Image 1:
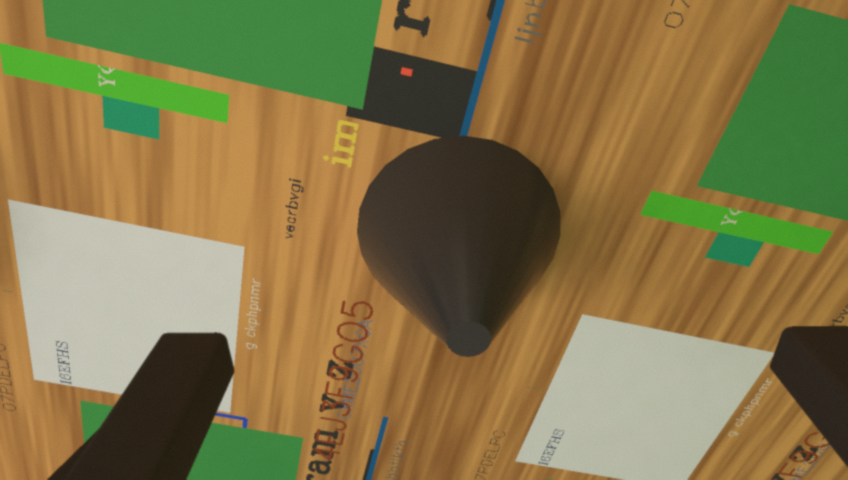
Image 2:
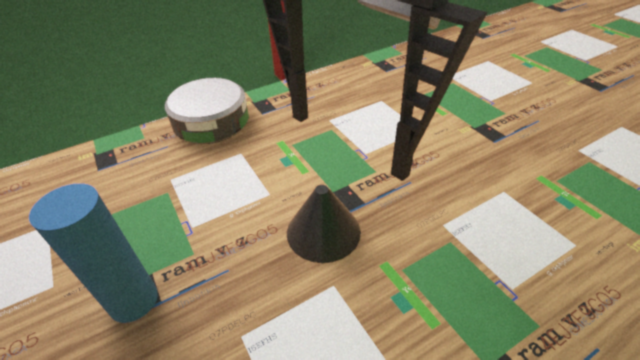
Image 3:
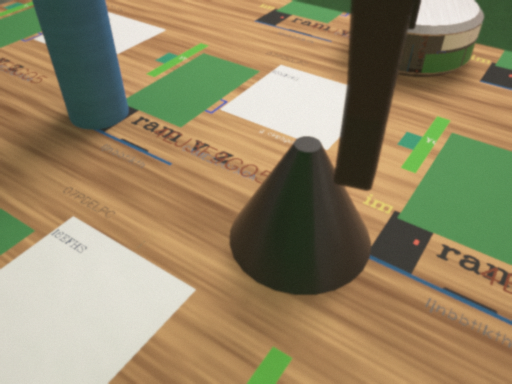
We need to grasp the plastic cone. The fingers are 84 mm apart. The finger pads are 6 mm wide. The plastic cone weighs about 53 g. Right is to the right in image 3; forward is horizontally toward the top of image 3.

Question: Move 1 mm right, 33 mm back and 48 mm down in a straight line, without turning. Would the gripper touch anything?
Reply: No
